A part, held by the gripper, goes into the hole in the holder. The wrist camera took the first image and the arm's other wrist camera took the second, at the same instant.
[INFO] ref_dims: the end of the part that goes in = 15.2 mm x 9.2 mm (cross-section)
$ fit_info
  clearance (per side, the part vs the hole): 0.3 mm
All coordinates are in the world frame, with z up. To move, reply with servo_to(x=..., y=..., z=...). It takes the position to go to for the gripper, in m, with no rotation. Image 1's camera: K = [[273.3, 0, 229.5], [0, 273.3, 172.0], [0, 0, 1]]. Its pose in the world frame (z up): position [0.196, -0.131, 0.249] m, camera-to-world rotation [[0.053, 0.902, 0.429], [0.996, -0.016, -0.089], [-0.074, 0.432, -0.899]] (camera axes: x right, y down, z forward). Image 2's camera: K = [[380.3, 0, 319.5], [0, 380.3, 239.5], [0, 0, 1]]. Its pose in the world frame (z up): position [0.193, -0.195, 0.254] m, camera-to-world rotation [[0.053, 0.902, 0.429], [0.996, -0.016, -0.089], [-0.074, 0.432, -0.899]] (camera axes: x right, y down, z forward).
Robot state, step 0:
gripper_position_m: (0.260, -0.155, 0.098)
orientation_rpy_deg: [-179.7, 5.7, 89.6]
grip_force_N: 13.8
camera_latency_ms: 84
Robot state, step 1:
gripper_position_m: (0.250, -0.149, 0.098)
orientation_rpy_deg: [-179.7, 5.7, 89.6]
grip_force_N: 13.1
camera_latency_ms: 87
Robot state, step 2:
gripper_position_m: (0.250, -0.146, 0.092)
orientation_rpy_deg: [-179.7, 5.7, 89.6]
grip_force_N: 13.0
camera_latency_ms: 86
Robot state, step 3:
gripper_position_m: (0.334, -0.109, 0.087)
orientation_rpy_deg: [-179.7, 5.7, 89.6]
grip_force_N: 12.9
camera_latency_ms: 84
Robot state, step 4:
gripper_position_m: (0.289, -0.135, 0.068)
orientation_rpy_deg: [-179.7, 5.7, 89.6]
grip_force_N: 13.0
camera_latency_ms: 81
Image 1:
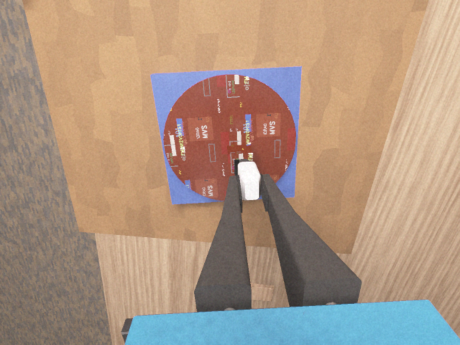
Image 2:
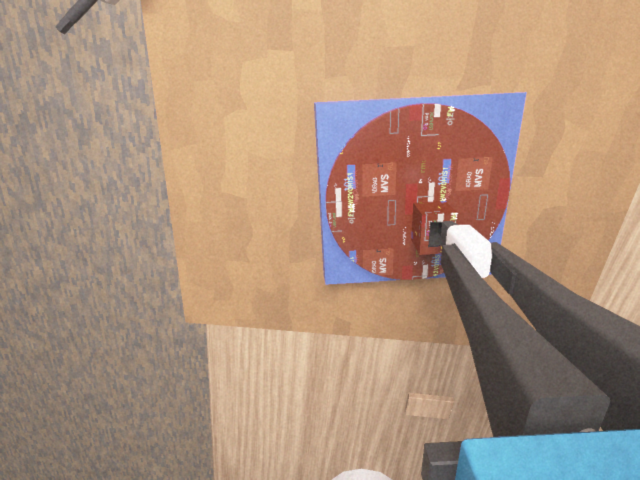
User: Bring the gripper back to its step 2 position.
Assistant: servo_to(x=0.250, y=-0.146, z=0.092)
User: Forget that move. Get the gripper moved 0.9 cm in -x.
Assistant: servo_to(x=0.280, y=-0.135, z=0.068)
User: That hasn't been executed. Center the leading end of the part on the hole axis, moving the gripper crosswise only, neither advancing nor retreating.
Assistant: servo_to(x=0.294, y=-0.138, z=0.068)
